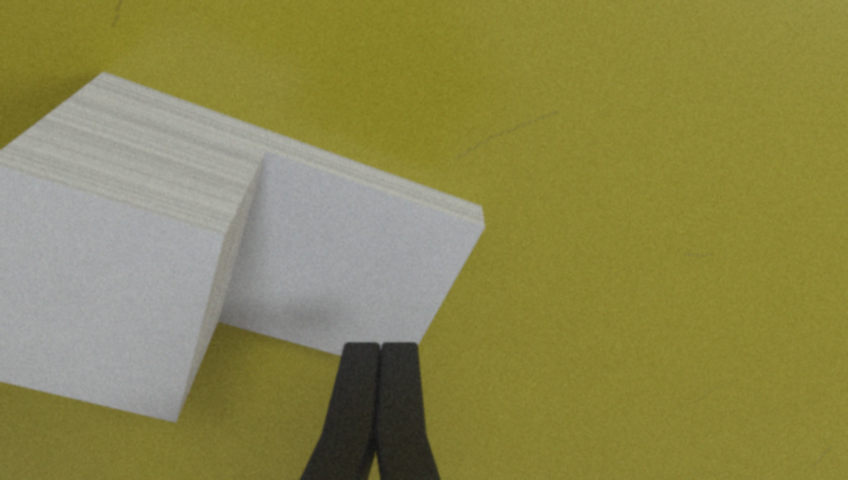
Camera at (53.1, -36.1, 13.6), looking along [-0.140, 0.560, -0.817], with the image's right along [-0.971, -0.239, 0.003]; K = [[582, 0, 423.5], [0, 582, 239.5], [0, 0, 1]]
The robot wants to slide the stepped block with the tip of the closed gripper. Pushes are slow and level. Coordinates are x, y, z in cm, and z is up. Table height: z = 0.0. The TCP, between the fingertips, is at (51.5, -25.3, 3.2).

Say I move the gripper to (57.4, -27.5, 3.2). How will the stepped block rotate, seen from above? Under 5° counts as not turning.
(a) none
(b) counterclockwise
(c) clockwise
b

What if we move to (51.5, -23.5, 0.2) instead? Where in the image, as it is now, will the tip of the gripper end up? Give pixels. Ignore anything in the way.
(376, 320)
